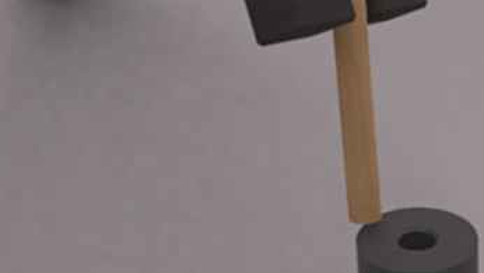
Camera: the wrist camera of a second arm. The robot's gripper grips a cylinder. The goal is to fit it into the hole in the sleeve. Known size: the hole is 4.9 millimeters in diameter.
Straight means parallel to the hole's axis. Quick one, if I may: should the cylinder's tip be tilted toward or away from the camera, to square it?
Away
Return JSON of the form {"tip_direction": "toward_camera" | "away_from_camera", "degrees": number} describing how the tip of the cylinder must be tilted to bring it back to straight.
{"tip_direction": "away_from_camera", "degrees": 10}
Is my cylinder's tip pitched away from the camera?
No.
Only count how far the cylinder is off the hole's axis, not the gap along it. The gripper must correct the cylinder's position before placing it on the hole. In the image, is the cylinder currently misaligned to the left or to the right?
To the left
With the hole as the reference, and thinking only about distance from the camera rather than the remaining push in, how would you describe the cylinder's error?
Further from the camera than the target
